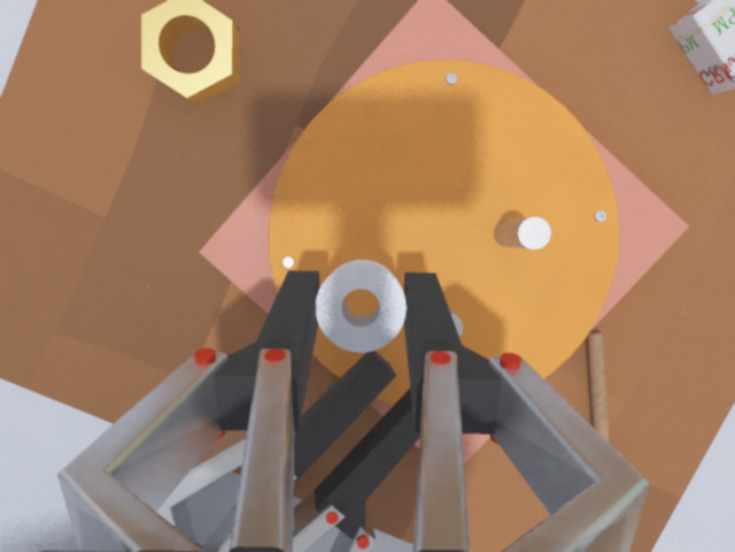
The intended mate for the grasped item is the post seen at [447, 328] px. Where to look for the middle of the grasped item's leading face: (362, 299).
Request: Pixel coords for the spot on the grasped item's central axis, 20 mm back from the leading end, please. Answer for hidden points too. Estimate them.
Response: (360, 307)
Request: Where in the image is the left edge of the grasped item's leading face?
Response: (322, 299)
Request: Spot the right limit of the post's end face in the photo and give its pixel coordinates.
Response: (462, 328)
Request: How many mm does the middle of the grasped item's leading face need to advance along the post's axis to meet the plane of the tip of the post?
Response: Can't tell exactly when looking along the axis: about 0 to 11 mm. A side view would settle it.
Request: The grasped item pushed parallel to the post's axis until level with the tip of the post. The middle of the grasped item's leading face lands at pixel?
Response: (362, 297)
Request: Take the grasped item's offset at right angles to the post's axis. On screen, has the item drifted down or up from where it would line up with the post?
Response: Up
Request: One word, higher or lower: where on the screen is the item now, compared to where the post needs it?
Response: higher
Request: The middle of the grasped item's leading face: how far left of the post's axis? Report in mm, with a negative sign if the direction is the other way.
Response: 28.1
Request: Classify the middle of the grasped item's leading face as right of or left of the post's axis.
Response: Left
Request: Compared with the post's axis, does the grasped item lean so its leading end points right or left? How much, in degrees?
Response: 0°
